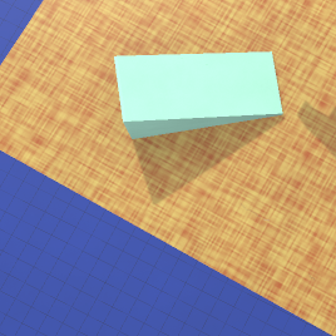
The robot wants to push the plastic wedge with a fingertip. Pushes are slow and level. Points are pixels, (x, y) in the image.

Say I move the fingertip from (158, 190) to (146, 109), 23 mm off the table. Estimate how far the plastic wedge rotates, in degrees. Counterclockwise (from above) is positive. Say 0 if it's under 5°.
-21
